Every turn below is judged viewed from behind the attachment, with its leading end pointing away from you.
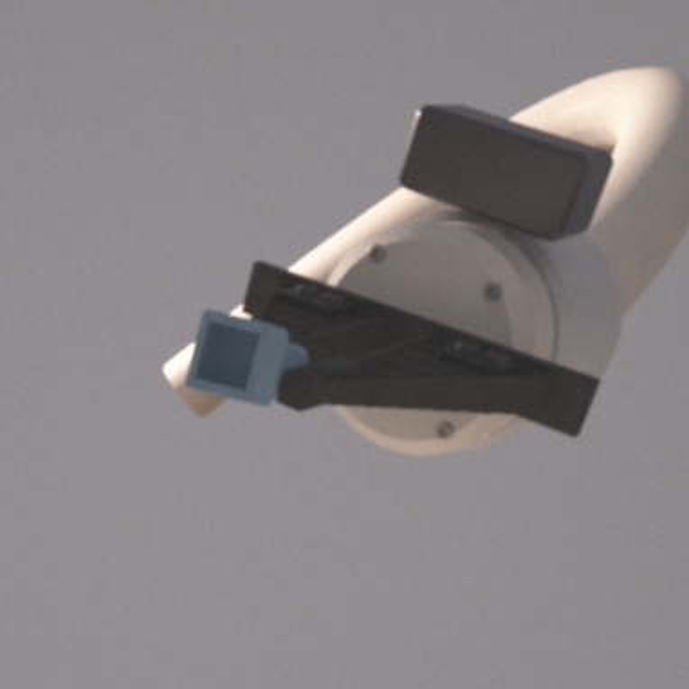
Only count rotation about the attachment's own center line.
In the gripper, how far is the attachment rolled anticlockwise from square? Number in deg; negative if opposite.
-7.1
